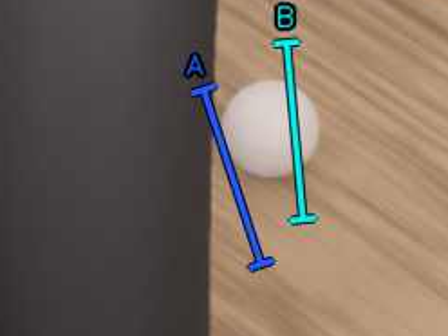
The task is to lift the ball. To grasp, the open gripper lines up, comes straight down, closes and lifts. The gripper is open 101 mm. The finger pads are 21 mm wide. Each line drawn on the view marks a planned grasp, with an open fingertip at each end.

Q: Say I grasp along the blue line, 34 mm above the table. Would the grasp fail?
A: Yes.
